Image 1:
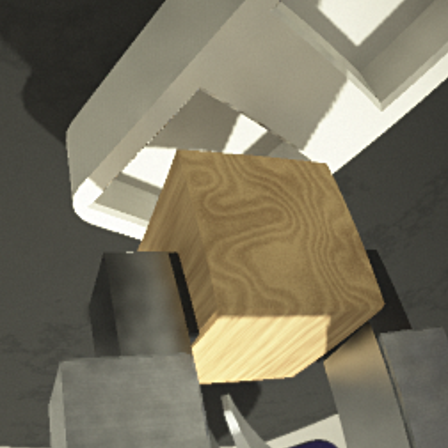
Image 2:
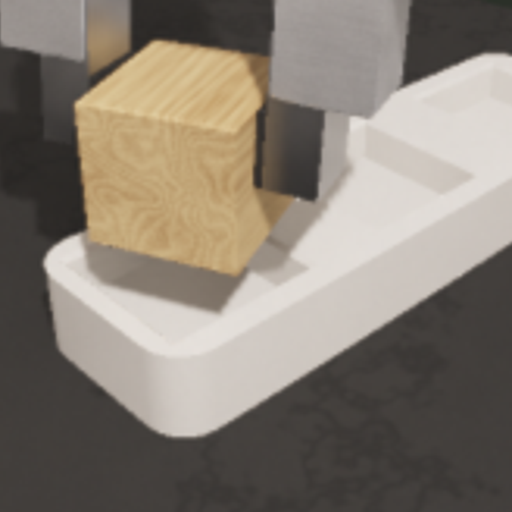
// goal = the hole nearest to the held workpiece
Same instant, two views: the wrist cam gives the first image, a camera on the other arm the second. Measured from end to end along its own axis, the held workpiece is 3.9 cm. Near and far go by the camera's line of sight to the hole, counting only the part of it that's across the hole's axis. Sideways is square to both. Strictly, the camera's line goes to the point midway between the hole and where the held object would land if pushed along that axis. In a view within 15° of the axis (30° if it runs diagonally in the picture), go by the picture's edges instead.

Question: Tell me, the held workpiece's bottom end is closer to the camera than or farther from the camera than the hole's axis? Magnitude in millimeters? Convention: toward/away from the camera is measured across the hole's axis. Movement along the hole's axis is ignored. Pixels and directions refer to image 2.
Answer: 2.6 mm farther
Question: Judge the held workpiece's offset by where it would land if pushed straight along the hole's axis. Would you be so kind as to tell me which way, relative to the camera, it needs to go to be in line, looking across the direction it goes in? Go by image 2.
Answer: Toward the camera
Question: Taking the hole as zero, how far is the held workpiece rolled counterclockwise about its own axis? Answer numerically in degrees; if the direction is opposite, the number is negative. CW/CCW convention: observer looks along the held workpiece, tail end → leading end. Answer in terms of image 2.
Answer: 25
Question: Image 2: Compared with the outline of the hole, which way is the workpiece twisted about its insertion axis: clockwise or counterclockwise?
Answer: It's twisted counterclockwise.
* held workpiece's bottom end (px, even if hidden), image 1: (227, 208)
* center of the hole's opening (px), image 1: (206, 183)
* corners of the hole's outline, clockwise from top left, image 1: (201, 93), (314, 164), (208, 246), (93, 206)
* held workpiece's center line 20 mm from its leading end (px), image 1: (246, 275)
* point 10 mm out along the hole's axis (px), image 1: (215, 212)
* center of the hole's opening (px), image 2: (186, 261)
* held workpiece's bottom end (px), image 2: (196, 219)
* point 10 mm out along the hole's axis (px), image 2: (185, 229)
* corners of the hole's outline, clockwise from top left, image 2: (65, 259), (197, 197), (311, 264), (173, 339)
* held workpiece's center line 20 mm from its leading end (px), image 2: (193, 150)
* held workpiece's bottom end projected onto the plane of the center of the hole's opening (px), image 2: (198, 255)
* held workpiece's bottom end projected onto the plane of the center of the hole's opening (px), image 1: (216, 175)
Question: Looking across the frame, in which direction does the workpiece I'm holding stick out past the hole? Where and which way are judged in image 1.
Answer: To the right.
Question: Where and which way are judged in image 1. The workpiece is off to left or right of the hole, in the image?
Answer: Right
